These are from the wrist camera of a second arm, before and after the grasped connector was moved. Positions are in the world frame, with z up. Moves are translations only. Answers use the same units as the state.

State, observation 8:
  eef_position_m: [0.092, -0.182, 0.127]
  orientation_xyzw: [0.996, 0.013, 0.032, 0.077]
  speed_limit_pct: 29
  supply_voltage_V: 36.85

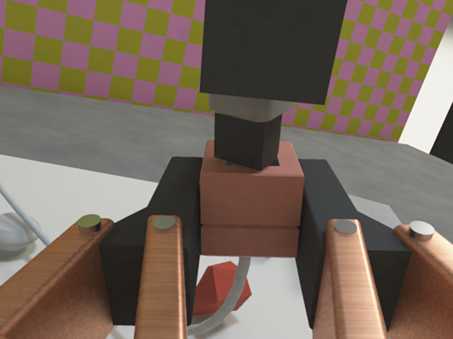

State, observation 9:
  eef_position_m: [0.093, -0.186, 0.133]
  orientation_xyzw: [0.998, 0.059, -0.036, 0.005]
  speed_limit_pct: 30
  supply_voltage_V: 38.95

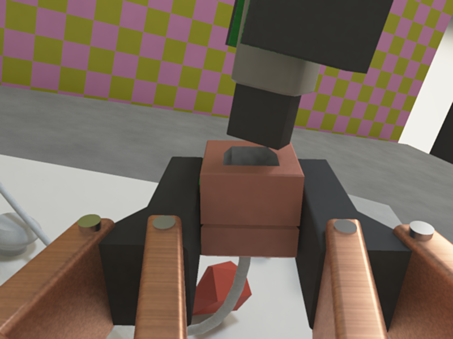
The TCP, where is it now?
[0.093, -0.186, 0.133]
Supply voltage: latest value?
38.95 V
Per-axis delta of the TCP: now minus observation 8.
[0.001, -0.004, 0.006]
